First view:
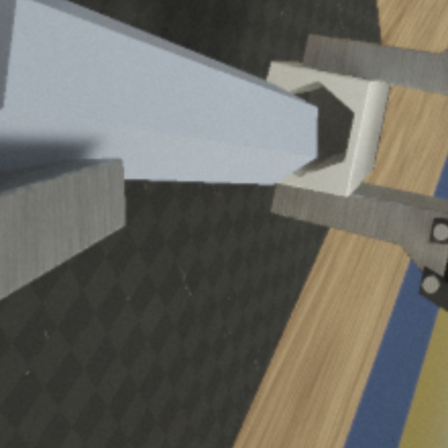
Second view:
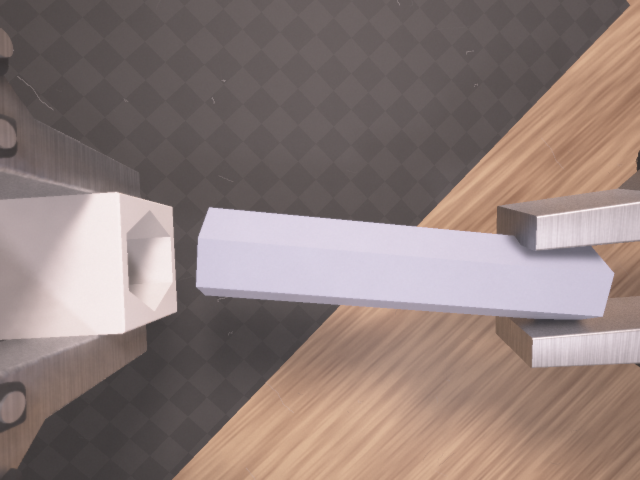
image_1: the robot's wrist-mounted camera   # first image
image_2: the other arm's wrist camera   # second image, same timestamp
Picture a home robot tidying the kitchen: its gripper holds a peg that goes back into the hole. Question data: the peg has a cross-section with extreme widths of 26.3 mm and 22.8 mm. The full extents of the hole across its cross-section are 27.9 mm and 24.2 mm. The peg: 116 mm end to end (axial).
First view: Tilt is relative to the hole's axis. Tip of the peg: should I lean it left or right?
Left.
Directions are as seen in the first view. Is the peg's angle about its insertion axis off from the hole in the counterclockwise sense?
Yes.
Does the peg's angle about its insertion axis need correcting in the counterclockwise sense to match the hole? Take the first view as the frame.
No.
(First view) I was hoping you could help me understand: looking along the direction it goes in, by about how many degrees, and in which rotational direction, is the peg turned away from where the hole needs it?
13° counterclockwise
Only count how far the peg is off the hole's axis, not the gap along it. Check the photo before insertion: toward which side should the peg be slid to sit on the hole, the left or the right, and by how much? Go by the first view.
The right, 6 mm
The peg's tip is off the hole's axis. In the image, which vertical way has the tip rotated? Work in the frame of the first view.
Down
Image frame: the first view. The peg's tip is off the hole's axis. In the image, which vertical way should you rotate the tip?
Up
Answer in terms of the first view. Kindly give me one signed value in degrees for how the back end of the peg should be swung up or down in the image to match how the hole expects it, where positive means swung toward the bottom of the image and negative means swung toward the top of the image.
+9°
